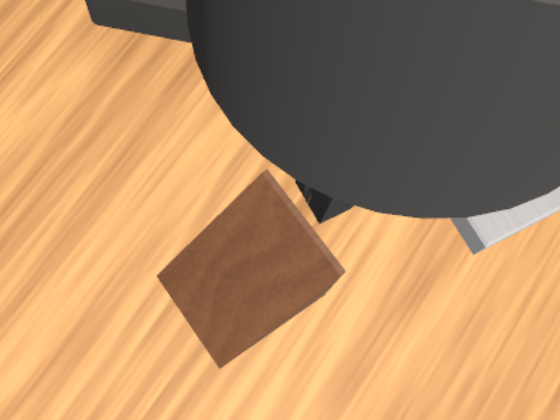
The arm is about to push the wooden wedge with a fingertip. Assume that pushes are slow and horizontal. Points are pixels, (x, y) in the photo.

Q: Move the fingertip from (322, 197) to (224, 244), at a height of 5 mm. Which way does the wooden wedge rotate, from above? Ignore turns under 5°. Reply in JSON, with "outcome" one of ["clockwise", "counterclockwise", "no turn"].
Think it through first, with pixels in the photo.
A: In the photo, it goes mostly left.
The center of mass is at (257, 267). Projected to the push's height, it's at (255, 273).
The push's line passes above the center of mass.
Pushing left, above the center of mass, turns it counterclockwise.
Answer: {"outcome": "counterclockwise"}
